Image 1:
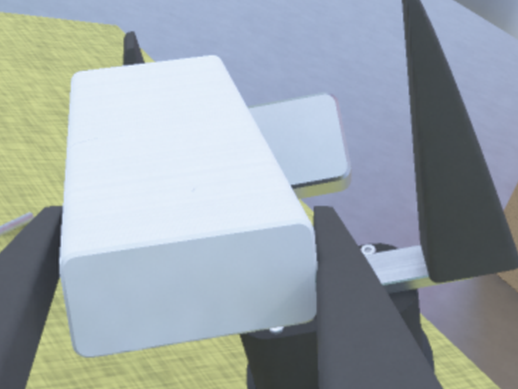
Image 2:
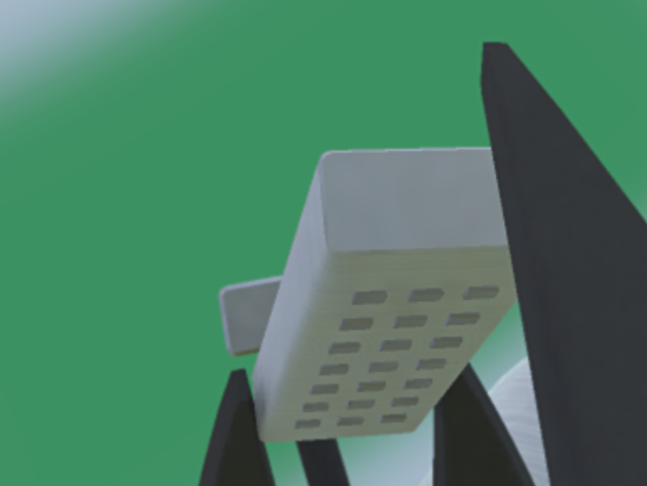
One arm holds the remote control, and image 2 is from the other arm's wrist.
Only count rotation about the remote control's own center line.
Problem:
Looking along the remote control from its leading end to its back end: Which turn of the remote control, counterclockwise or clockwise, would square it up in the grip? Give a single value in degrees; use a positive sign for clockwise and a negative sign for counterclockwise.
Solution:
-5
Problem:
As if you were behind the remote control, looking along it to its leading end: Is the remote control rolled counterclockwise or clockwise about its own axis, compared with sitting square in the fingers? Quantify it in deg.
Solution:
Counterclockwise, 5°
